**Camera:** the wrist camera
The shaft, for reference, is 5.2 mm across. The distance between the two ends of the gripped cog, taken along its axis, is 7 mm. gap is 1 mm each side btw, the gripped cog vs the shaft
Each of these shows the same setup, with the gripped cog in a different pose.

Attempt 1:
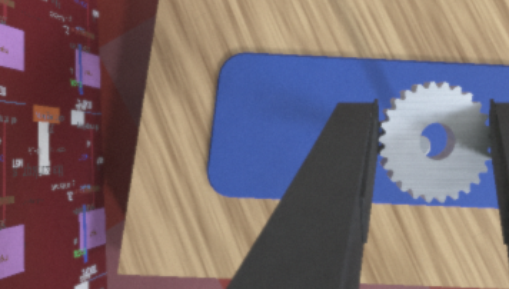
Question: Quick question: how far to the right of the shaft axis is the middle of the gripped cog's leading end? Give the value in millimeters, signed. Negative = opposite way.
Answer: 0.1

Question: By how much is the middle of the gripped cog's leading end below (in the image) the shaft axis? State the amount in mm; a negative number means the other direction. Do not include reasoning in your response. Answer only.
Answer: -1.3
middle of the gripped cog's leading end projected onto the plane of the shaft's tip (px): (420, 140)

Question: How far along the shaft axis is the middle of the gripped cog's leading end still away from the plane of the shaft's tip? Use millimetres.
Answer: Hard to tell from nearly end-on: probably 26 to 43 mm. A side view would settle it.

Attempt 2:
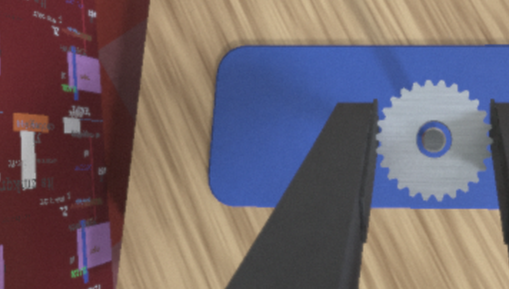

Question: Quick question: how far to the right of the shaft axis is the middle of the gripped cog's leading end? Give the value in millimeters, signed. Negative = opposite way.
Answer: 0.0

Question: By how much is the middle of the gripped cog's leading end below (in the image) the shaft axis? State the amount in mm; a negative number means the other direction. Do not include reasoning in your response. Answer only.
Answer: 0.0
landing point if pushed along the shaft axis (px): (433, 140)

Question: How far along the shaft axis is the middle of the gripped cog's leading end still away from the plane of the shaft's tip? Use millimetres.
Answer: Hard to tell from nearly end-on: probably 1 to 16 mm. A side view would settle it.

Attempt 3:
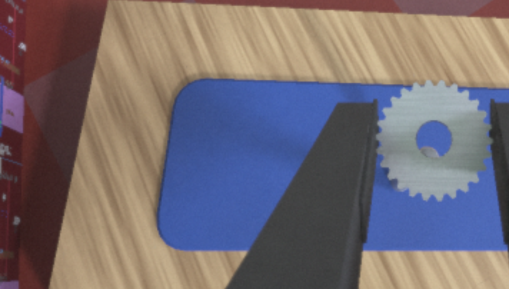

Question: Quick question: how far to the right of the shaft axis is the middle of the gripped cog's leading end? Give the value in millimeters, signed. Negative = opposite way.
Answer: 0.0

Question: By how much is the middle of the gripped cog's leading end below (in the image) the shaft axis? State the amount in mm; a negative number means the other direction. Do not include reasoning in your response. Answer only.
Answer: -2.6
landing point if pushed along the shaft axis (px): (427, 145)

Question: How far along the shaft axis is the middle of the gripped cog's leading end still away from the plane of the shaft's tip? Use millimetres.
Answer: Hard to tell from nearly end-on: probably 4 to 19 mm. A side view would settle it.

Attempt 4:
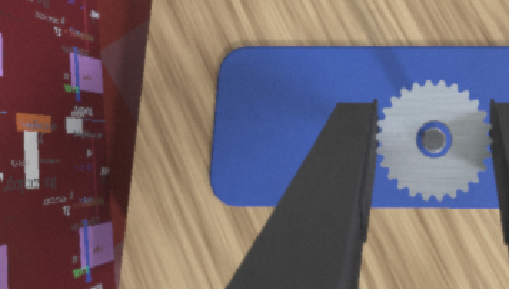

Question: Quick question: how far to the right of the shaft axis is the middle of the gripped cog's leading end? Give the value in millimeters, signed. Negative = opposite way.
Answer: 0.0

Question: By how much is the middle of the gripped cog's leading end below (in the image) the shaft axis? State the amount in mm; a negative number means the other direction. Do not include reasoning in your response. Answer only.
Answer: 0.0
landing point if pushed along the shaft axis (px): (433, 140)

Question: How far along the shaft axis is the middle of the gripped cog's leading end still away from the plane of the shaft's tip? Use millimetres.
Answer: Hard to tell from nearly end-on: probably 2 to 17 mm. A side view would settle it.

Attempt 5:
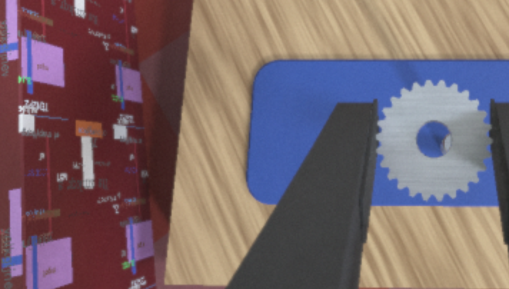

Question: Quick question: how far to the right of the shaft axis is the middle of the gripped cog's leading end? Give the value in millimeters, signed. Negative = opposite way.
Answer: -4.8

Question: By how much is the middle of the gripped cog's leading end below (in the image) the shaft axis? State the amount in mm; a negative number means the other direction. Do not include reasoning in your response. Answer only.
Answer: 0.0
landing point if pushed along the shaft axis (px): (433, 143)

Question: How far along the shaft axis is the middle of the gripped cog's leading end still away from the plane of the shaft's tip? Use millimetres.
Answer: Hard to tell from nearly end-on: probably 23 to 40 mm. A side view would settle it.

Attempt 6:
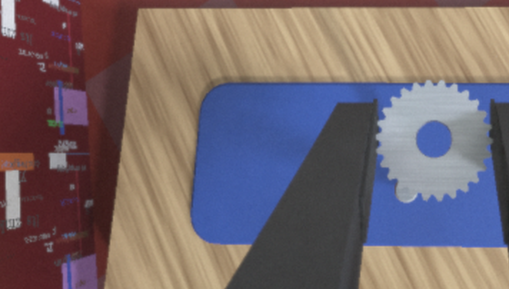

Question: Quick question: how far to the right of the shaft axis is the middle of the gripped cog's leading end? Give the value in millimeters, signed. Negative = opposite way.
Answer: 6.2

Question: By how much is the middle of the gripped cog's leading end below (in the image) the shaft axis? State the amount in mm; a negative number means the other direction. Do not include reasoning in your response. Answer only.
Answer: -10.4
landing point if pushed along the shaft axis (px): (433, 140)

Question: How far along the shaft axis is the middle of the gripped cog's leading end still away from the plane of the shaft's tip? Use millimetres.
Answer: Hard to tell from nearly end-on: probably 7 to 22 mm. A side view would settle it.

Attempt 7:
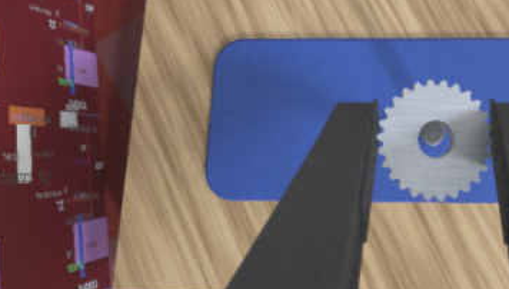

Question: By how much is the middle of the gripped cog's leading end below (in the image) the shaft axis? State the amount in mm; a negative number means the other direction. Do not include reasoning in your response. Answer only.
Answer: 1.7
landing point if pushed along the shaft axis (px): (432, 139)

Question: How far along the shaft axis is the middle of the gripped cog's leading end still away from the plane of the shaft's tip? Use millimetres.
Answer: Hard to tell from nearly end-on: probably 0 to 14 mm. A side view would settle it.

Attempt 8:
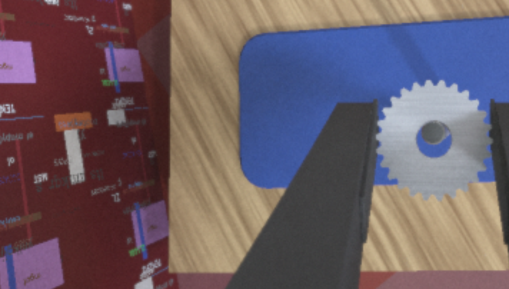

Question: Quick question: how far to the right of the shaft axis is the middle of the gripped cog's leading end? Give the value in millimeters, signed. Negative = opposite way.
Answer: 0.7

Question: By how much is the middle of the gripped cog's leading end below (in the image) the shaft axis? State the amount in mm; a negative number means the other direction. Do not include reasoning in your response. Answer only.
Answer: 1.1
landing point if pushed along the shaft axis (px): (436, 137)

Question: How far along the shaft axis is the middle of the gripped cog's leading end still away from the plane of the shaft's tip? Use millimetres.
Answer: Hard to tell from nearly end-on: probably 0 to 15 mm. A side view would settle it.
